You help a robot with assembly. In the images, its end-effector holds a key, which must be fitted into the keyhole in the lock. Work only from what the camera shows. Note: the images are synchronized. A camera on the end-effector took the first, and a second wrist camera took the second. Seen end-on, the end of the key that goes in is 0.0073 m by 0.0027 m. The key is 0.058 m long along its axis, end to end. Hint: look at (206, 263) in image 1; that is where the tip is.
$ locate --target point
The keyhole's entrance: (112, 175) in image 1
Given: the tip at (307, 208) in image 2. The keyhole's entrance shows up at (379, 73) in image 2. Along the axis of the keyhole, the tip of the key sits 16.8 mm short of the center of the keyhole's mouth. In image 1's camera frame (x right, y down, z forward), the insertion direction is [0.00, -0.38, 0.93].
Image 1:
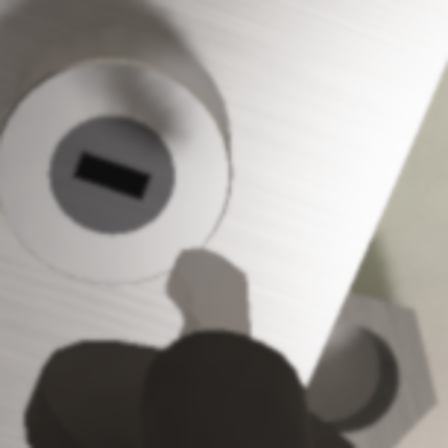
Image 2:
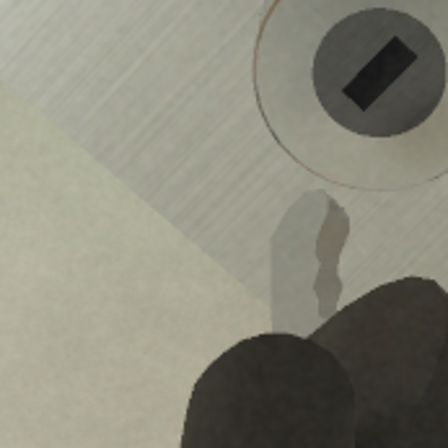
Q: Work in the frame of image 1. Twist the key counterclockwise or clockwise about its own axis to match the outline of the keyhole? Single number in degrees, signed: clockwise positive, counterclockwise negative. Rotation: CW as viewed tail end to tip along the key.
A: -2
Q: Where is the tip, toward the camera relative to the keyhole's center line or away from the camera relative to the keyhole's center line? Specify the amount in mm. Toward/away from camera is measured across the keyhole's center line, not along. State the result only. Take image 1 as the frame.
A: Away, 2.4 mm
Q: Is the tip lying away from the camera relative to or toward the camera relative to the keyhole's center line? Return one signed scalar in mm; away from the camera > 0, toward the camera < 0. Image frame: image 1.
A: 2.4
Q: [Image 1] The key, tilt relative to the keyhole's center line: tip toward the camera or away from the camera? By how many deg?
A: Away, 3 deg
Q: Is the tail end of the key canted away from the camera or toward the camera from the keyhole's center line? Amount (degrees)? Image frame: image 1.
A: Toward, 3 deg
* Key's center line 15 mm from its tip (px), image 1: (207, 317)
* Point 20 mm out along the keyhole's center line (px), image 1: (103, 246)
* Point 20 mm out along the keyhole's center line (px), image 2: (380, 139)
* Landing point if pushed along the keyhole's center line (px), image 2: (313, 148)
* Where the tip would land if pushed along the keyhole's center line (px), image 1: (205, 202)
